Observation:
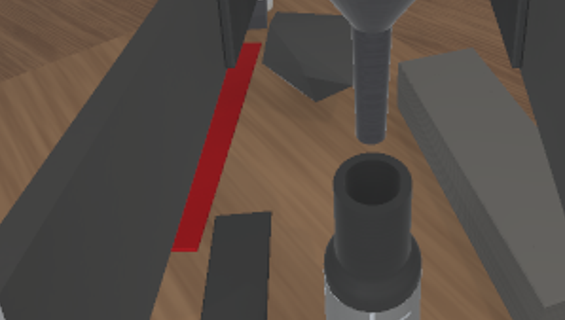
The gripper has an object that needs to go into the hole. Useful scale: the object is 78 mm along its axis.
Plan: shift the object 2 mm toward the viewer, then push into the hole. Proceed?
No. That move goes the wrong way. Shift the object 2 mm away from the viewer. Then slide it straight in.
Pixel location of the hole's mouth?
(372, 181)
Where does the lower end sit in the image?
(370, 134)
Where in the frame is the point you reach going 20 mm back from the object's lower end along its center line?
(371, 70)
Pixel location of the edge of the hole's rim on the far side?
(372, 159)
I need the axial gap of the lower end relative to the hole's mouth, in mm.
19 mm
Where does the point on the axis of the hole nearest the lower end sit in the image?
(372, 128)
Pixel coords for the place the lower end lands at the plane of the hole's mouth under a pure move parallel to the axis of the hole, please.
(371, 187)
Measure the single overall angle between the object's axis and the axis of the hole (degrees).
1.3°
